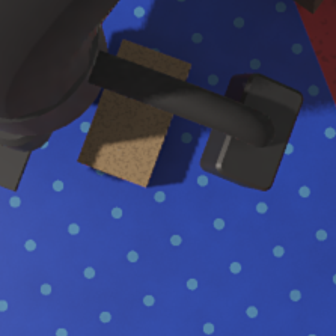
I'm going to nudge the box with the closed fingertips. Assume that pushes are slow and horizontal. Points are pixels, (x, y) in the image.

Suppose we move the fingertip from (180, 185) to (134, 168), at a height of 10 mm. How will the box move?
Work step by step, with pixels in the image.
In the image, it goes mostly left.
The center of mass is at (134, 114).
The push's line passes below the center of mass.
Pushing left, below the center of mass, turns it clockwise.
Answer: It slides, and turns clockwise by about 25° (seen from above).
